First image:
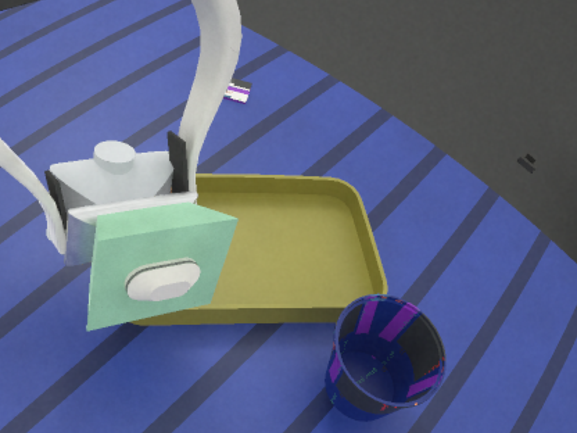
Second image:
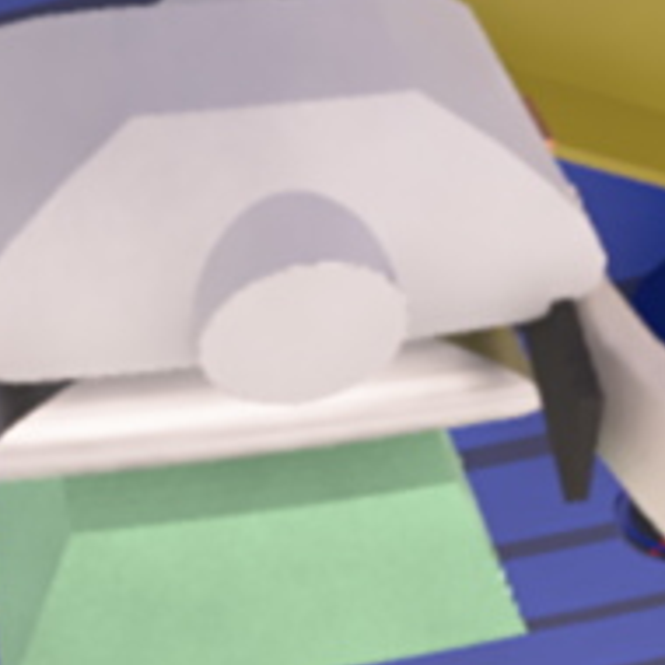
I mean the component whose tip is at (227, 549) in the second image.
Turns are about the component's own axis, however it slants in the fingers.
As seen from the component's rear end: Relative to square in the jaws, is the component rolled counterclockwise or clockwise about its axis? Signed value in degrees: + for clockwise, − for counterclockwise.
-11
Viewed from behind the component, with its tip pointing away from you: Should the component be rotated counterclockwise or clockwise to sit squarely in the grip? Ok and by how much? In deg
clockwise, 11°
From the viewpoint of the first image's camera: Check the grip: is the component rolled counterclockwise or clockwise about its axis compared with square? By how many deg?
clockwise, 11°
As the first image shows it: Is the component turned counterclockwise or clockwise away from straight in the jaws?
clockwise
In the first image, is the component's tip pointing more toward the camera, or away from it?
toward
